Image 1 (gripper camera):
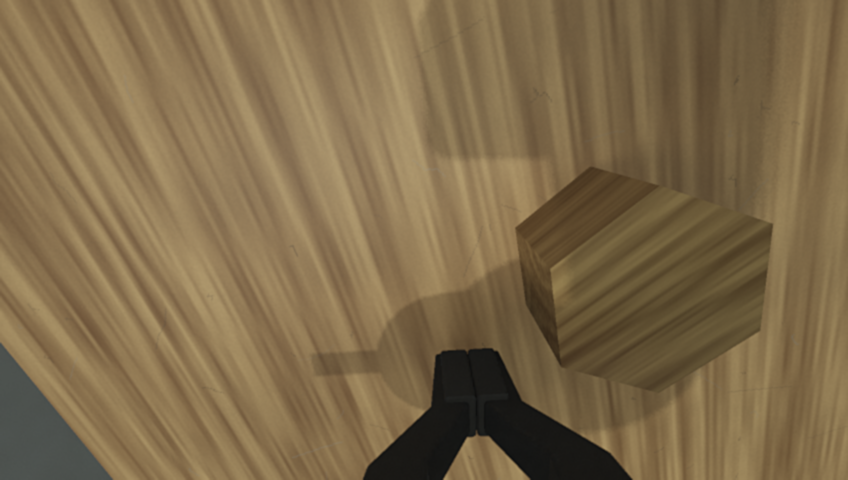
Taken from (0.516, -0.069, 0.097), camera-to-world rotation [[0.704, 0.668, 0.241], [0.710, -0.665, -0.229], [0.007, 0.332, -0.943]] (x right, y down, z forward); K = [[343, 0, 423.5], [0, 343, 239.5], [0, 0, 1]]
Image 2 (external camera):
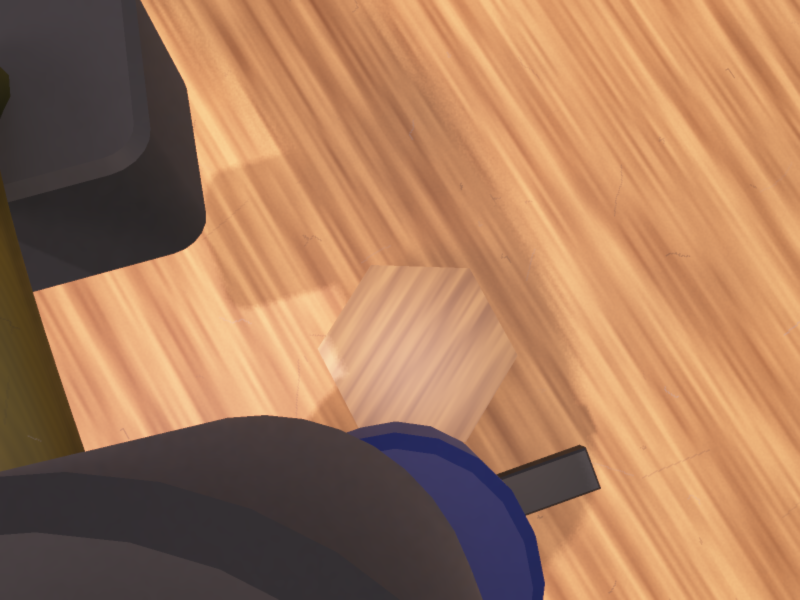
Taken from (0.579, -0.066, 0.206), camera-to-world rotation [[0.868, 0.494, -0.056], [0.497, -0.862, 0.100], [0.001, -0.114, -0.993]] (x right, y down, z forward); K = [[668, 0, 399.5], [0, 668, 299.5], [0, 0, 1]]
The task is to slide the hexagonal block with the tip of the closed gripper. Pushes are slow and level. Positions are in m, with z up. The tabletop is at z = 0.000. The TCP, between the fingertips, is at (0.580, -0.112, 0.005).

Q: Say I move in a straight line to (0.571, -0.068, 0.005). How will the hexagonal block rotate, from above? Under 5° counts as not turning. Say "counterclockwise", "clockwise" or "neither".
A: clockwise
